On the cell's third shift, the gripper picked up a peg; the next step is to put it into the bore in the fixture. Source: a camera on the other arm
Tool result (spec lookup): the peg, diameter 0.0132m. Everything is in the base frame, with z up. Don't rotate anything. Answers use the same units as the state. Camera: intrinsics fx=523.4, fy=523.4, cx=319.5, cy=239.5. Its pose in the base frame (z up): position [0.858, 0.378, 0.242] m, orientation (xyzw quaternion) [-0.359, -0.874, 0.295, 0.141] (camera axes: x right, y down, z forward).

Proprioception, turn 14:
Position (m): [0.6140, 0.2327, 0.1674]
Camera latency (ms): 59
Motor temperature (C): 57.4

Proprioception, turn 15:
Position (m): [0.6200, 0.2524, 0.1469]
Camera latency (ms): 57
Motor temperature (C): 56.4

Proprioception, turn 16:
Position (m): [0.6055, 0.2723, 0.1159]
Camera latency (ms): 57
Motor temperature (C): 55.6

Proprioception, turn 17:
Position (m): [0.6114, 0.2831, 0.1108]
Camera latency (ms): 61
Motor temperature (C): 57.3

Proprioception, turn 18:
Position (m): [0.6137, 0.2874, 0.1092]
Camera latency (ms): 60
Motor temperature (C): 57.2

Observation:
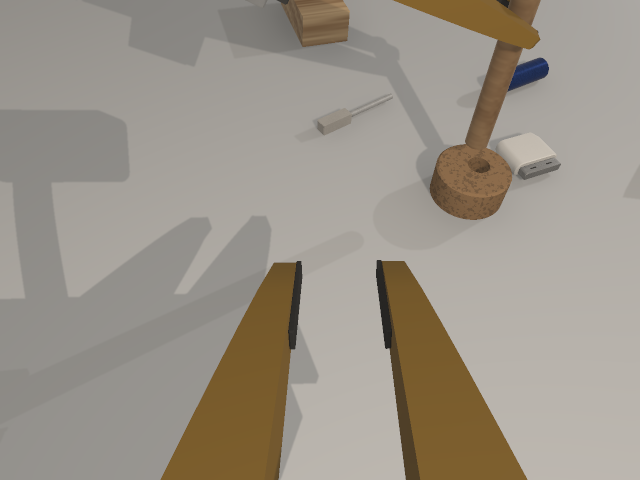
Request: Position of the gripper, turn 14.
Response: [0.6140, 0.2327, 0.1674]
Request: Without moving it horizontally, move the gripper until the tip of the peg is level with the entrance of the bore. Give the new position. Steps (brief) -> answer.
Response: Now at [0.6137, 0.2874, 0.1092]
Move by [0.0000, 0.0000, -0.0172]
x: 0.6137 + 0.0000 = 0.6137
y: 0.2874 + 0.0000 = 0.2874
z: 0.1092 - 0.0172 = 0.0920
Answer: [0.6137, 0.2874, 0.0920]
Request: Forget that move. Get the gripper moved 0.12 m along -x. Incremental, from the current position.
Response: [-0.1200, 0.0000, 0.0000]
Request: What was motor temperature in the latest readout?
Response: 57.2 C
